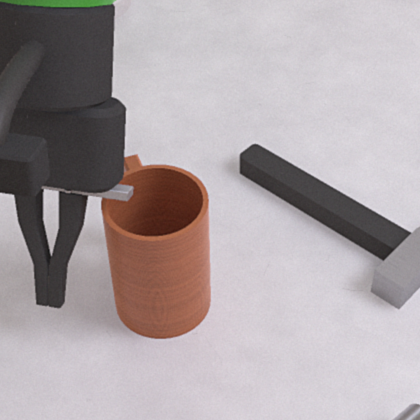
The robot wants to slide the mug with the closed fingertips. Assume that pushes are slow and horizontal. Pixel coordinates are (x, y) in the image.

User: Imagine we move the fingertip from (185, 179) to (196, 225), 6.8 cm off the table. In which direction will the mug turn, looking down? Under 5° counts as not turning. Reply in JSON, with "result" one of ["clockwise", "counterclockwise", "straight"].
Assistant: {"result": "clockwise"}
